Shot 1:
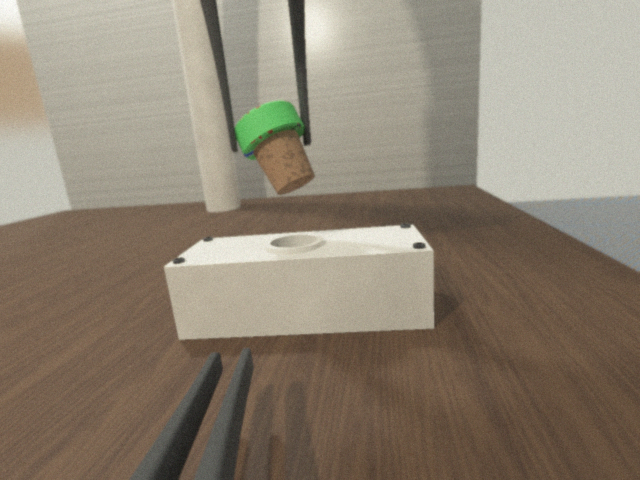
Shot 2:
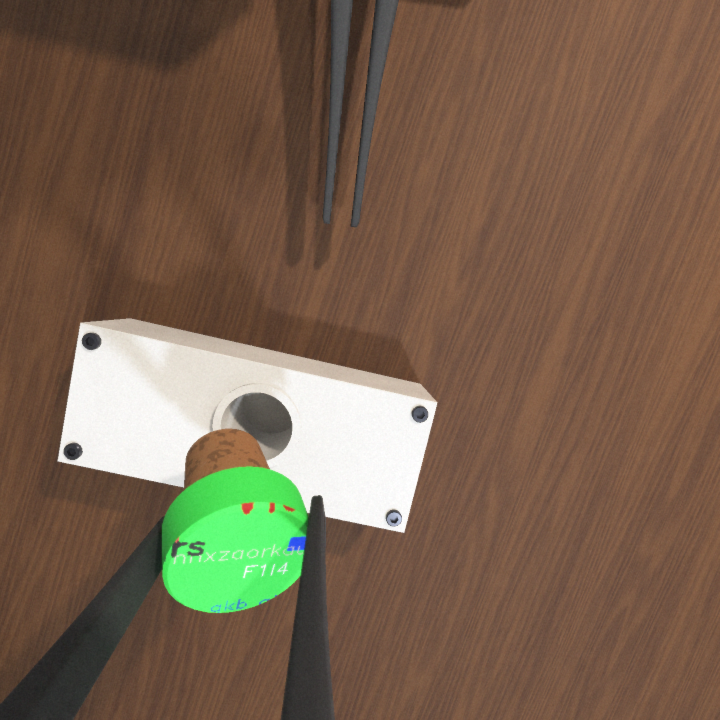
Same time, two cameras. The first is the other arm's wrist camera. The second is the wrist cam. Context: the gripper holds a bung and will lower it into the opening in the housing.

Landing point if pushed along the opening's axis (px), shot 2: (244, 432)
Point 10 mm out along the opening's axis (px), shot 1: (291, 222)
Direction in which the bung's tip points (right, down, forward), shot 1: [0.45, 0.89, -0.07]
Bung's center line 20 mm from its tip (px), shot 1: (279, 151)
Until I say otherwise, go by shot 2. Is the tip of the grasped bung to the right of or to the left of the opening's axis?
Left
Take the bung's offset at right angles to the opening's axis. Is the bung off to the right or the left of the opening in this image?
The left
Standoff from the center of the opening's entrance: 29.7 mm
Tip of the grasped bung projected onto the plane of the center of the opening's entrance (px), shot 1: (301, 238)
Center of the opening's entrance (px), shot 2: (256, 427)
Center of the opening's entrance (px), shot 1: (293, 240)
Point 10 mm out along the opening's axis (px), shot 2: (251, 435)
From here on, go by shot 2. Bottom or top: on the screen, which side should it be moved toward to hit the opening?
top
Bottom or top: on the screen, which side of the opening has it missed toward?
bottom
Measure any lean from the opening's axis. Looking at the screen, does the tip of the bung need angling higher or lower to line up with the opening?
Lower
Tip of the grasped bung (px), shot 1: (296, 184)
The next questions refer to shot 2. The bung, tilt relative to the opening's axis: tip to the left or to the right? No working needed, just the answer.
Left
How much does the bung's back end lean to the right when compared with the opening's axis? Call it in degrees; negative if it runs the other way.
+18.7
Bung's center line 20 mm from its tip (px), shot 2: (232, 505)
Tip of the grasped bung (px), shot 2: (224, 459)
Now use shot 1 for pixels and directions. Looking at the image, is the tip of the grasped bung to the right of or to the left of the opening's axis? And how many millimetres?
Right, 4.4 mm
